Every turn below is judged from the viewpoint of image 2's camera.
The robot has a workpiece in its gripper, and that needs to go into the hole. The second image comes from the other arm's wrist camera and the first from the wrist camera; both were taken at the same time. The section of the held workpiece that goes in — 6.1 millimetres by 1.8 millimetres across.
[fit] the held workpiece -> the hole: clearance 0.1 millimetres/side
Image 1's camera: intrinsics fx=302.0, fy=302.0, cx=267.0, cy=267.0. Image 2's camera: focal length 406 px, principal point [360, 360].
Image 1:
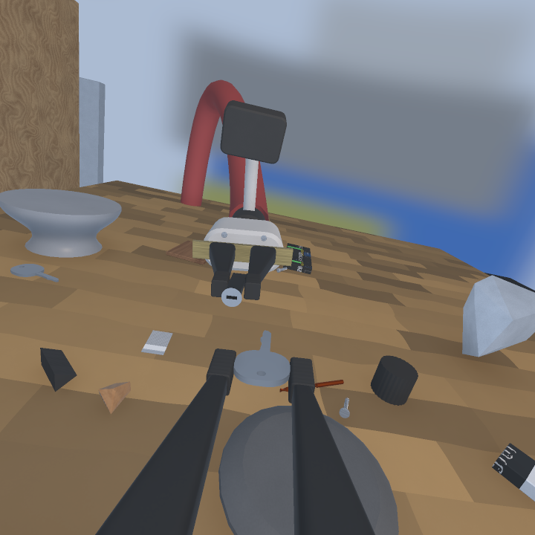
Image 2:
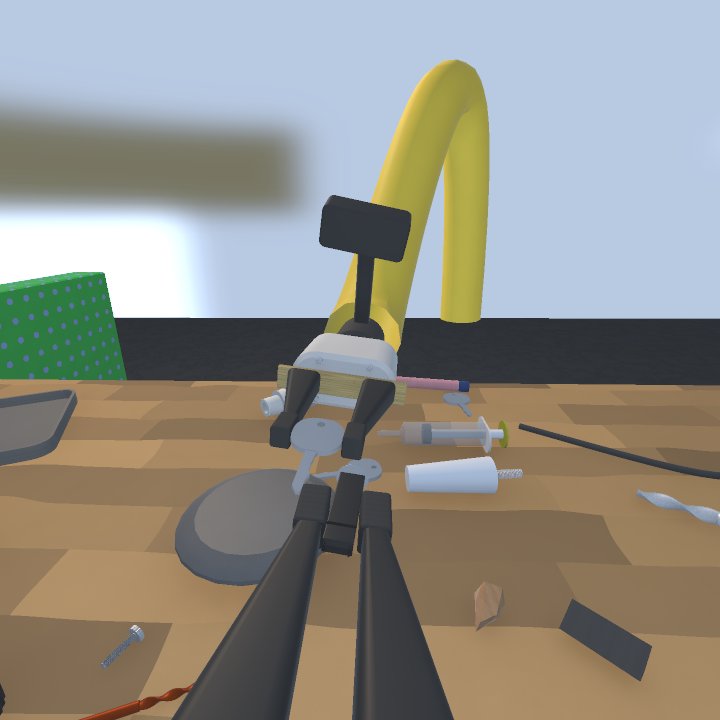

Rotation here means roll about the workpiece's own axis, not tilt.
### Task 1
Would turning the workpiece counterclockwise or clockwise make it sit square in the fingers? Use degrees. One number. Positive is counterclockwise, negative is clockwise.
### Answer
0
